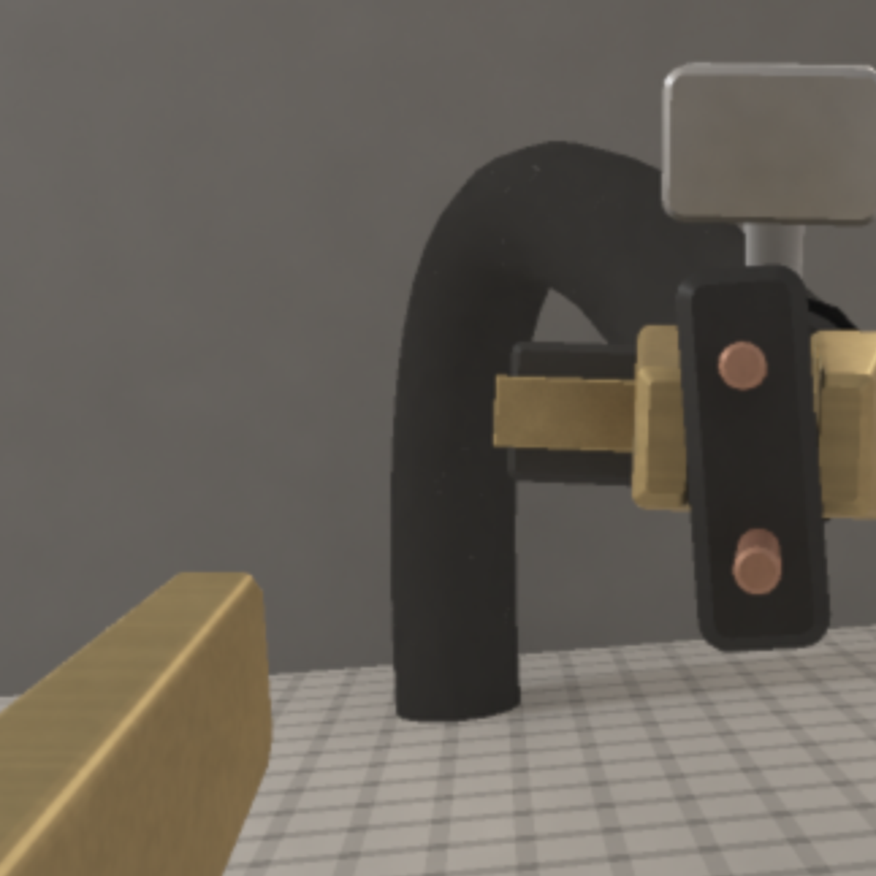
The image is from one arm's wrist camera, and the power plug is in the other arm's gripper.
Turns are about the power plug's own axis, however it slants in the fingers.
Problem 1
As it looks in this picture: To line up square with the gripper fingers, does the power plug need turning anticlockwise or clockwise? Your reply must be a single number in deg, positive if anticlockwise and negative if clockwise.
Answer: -6.1

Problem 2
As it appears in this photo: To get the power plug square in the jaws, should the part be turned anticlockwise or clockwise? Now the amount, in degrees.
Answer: 6.1° clockwise

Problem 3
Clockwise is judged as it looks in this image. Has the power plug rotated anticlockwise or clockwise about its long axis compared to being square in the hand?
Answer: anticlockwise

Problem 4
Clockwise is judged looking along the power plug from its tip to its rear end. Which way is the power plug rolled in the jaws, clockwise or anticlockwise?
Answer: anticlockwise
